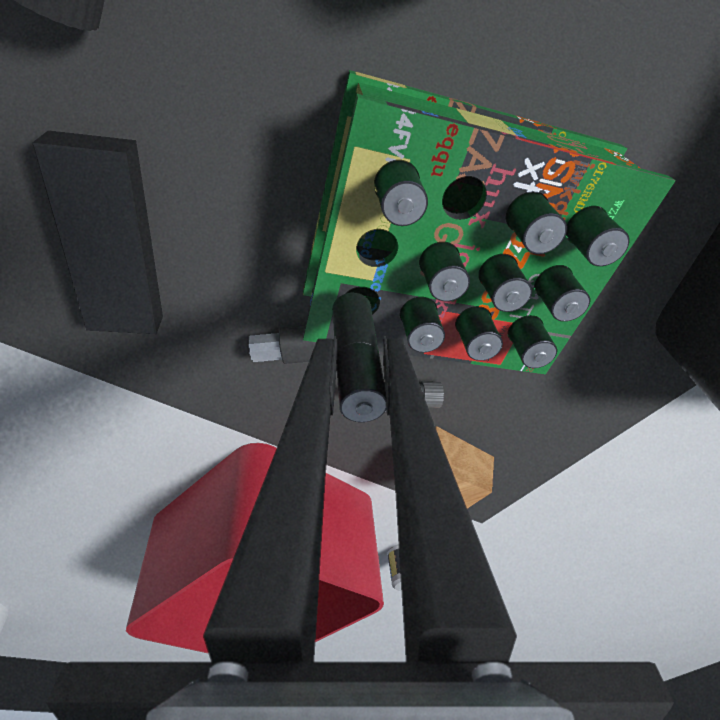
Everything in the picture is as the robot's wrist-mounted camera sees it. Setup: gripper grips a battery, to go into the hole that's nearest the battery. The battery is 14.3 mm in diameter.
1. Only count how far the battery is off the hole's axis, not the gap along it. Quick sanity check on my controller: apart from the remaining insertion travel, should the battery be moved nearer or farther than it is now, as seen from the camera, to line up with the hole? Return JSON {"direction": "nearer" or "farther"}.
{"direction": "farther"}
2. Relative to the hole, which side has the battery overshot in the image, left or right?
Left
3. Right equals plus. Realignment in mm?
3.7 mm
